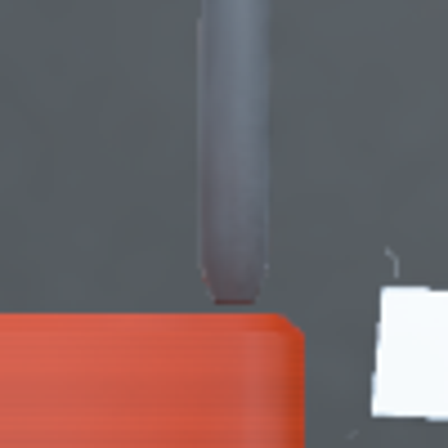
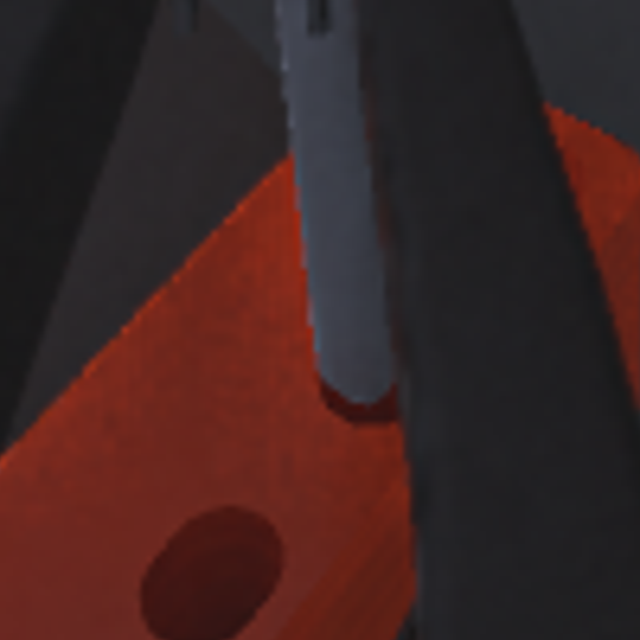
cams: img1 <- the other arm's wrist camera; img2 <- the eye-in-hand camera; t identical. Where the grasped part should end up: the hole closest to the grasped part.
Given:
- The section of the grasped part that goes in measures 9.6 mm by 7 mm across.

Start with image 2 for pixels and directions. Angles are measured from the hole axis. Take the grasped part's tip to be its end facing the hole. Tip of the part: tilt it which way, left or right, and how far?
2° to the left
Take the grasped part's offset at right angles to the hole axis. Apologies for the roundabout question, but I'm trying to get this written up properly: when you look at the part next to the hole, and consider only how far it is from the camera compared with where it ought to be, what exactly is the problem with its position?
It's too close to the camera
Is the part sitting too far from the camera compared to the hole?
No
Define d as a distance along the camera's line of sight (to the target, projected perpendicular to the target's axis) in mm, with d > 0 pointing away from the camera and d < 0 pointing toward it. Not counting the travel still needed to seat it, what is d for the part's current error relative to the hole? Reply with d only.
-4.4
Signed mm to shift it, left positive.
-1.1 mm
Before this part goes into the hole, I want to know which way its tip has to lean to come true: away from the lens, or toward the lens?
Toward the lens
